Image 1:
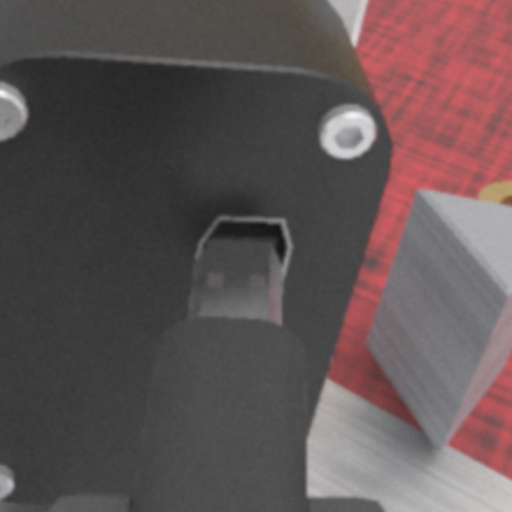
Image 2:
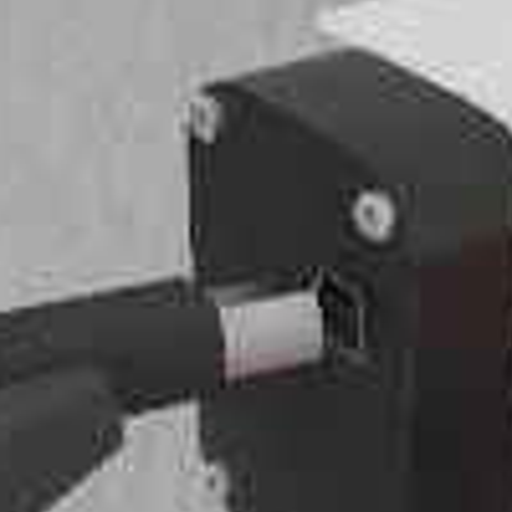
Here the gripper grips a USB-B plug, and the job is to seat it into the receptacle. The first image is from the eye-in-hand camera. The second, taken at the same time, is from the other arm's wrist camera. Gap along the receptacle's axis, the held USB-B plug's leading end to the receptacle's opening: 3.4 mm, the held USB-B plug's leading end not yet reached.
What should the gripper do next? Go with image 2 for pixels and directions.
Swing the USB-B plug's rear end 7° down in the image and 9° toward the camera, pivoting on its tip. Roll it 7° clockwise, as seen from its rear end. Move the USB-B plug 1.3 mm down in the image and 0.5 mm toward the camera. Then push it straight in.
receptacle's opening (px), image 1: (244, 251)
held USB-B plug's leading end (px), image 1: (238, 269)
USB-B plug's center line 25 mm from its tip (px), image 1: (221, 498)
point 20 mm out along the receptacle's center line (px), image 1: (279, 418)
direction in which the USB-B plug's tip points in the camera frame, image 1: [0.02, -0.60, 0.80]
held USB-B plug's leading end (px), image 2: (306, 312)
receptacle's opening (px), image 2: (338, 314)
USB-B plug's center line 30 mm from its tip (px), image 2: (36, 371)
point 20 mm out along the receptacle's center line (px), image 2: (183, 369)
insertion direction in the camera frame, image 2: [0.72, -0.34, 0.60]
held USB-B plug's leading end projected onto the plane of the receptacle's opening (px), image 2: (332, 304)
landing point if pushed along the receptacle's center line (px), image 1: (233, 245)

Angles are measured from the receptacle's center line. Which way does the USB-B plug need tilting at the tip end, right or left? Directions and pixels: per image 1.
Left

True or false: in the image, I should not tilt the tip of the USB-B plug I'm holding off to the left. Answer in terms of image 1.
False
